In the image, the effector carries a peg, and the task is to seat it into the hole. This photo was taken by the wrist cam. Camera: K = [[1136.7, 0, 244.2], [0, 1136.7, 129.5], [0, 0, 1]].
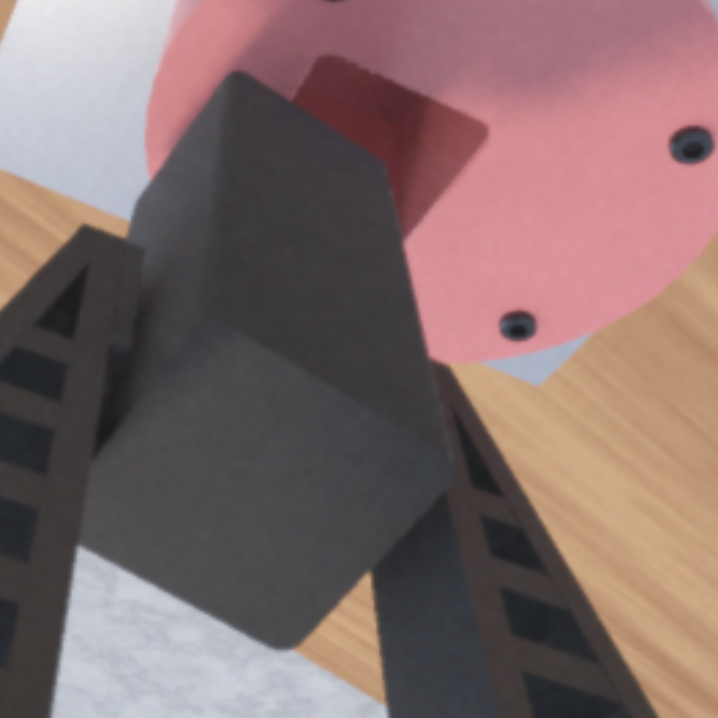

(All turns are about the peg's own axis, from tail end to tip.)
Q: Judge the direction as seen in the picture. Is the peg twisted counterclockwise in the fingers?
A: no
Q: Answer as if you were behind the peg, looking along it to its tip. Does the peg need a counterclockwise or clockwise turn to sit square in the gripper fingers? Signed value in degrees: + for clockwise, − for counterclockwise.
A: -9
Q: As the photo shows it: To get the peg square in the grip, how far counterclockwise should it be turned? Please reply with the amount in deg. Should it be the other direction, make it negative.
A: 9
